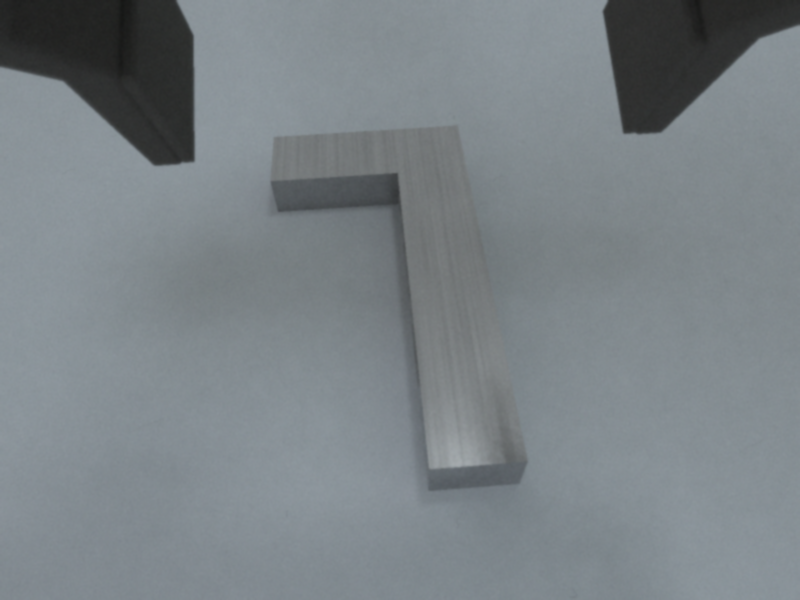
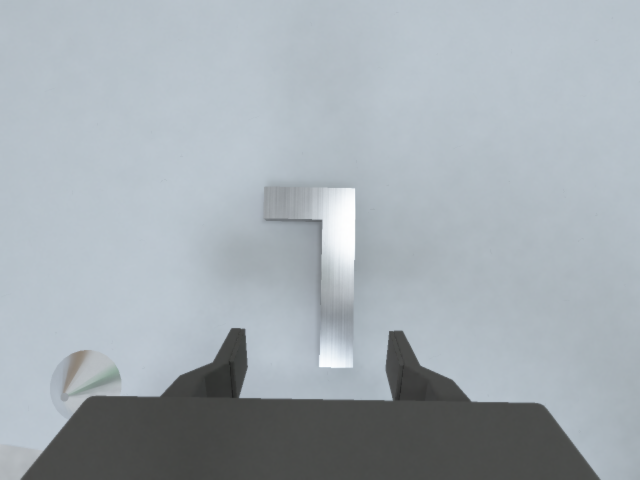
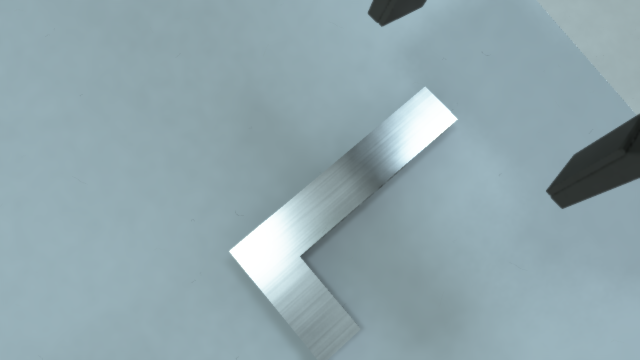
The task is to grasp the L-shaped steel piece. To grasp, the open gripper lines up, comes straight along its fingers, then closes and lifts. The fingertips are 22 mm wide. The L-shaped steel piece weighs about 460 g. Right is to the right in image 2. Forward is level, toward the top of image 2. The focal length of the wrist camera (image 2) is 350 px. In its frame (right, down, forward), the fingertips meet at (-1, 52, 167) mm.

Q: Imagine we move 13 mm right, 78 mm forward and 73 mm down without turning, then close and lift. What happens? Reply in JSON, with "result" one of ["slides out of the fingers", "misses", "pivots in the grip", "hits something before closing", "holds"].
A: {"result": "misses"}
